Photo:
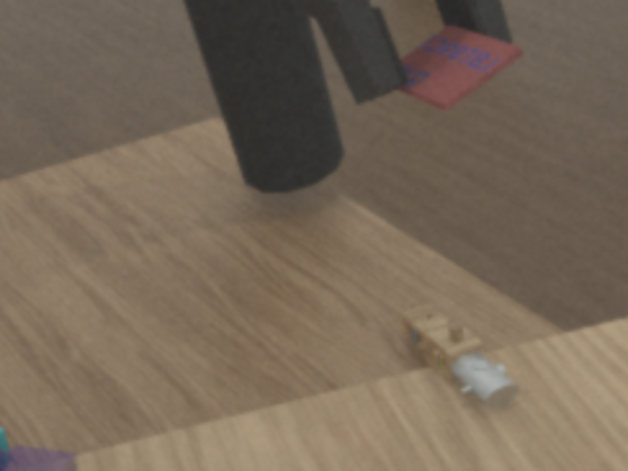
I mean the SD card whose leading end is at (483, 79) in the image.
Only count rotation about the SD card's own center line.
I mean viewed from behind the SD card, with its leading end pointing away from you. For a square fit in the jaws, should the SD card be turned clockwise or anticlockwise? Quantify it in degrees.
16° anticlockwise

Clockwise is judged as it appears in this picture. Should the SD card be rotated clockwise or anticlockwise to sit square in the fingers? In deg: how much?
16° clockwise

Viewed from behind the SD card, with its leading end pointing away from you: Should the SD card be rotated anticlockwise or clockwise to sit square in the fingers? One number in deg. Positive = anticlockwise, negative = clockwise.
+16
